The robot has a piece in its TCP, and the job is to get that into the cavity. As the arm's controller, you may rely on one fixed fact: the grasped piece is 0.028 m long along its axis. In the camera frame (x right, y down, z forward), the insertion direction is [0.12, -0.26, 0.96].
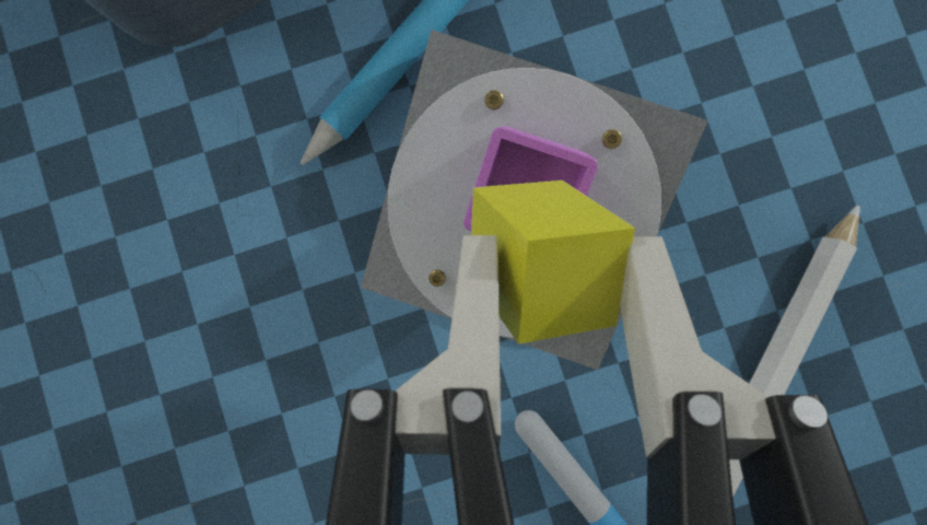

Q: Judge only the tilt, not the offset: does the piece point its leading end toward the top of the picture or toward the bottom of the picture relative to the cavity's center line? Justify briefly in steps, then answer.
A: Leading end at (515, 228)
20 mm back along its center line: (555, 267)
If it were straight, that would be at (512, 248)
The difference has a component of 20.1 px toward the bottom of the picture
At about 4.9 px/mm, that's 20.1 / 4.9 = 4.1 mm
Its tail end leans asin(4.1 / 20) = 12° that way, so its leading end points toward the top of the picture
Answer: Up

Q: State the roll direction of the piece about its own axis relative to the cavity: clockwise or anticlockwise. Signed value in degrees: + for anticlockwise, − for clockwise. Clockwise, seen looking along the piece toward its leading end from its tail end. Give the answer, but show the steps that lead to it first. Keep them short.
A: Across its leading end, its midline runs from (512, 269) to (518, 183)
Matched to the cavity, that would run from (499, 269) to (531, 184)
So it's rolled about 17° anticlockwise
Answer: 17

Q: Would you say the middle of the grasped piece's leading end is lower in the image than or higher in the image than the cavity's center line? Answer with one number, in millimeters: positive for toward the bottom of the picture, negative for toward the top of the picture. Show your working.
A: Leading end at (515, 228), cavity at (528, 195)
Gap along the axis ≈ 13.0 mm
Pushed straight in, it lands at (516, 218)
Its miss has a component of 23.3 px toward the bottom of the picture
Scale that way ≈ 3.91 px/mm
Offset = 23.3 / 3.91 = 6.0 mm
Answer: 6.0

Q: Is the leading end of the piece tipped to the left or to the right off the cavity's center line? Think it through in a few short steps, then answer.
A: Leading end at (515, 228)
20 mm back along its center line: (555, 267)
If it were straight, that would be at (512, 248)
The difference has a component of 44.0 px to the right
At about 5.11 px/mm, that's 44.0 / 5.11 = 8.6 mm
Its tail end leans asin(8.6 / 20) = 25° that way, so its leading end points to the left
Answer: Left
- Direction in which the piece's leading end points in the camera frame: [-0.32, -0.44, 0.84]
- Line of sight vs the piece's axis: 34°
